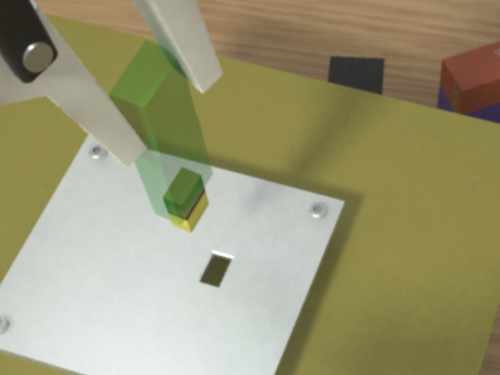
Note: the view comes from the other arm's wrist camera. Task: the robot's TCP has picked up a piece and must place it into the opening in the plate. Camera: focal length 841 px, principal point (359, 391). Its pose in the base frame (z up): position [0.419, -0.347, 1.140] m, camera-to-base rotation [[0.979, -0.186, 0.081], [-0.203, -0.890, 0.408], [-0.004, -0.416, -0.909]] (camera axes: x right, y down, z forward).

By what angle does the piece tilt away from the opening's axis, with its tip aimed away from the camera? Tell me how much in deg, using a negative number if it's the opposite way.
5

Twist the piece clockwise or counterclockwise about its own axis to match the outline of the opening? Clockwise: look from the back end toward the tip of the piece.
Counterclockwise

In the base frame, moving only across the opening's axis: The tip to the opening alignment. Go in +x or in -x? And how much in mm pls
+x, 2.2 mm

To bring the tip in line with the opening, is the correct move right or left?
Right

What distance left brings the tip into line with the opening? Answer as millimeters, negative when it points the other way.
-1.9

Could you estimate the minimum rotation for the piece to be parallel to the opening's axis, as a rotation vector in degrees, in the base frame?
[-5, 0, 0]

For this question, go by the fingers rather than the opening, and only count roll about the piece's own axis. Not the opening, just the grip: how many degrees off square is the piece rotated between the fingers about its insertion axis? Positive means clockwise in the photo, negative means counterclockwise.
-20°

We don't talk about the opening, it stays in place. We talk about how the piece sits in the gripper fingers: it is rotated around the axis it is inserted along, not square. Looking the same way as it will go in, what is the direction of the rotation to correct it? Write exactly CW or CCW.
CW

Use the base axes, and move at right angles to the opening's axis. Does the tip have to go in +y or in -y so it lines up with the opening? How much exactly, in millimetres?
-y, 2.2 mm

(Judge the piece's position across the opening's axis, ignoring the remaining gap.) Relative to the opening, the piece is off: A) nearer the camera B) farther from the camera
B

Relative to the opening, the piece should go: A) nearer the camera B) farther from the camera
A
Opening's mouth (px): (215, 269)
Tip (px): (191, 215)
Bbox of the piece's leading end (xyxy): [174, 197, 208, 233]
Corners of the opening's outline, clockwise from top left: (212, 252), (231, 257), (218, 286), (199, 280)
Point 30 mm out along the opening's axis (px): (194, 194)
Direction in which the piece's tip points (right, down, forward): [-0.01, 0.33, 0.94]
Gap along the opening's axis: 20.1 mm
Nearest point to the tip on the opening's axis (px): (201, 221)
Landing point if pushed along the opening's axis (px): (206, 263)
